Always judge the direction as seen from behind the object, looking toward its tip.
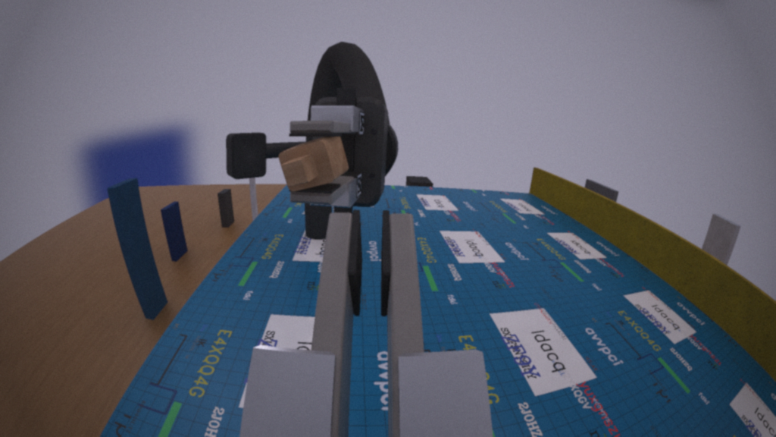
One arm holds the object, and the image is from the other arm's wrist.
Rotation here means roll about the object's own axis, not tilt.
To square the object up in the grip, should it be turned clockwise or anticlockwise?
anticlockwise
